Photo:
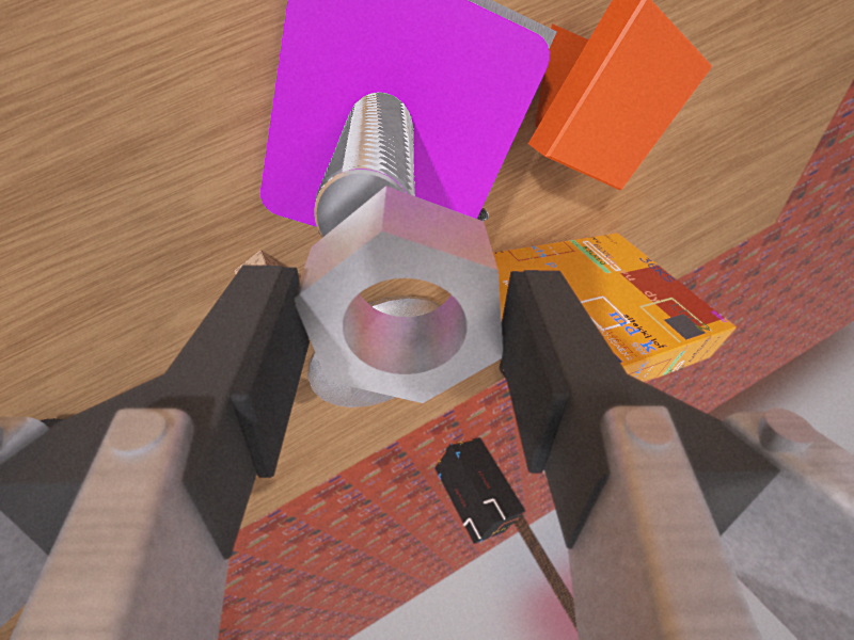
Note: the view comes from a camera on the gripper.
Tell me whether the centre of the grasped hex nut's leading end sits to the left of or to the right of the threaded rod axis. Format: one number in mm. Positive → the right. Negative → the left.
8.8
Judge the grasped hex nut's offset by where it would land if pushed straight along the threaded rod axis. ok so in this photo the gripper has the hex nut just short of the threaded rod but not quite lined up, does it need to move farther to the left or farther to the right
farther to the left
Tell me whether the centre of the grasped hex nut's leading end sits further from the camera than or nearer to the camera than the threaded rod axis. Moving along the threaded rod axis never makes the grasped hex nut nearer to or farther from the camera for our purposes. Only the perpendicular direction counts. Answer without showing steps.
further
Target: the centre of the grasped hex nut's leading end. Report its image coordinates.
(405, 275)
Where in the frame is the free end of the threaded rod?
(364, 219)
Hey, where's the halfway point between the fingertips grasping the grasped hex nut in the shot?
(405, 307)
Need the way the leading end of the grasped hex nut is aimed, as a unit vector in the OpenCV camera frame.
[-0.05, -0.62, 0.78]
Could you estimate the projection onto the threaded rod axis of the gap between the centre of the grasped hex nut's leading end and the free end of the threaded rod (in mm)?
5.3
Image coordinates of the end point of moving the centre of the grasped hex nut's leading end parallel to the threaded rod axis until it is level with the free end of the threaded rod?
(405, 261)
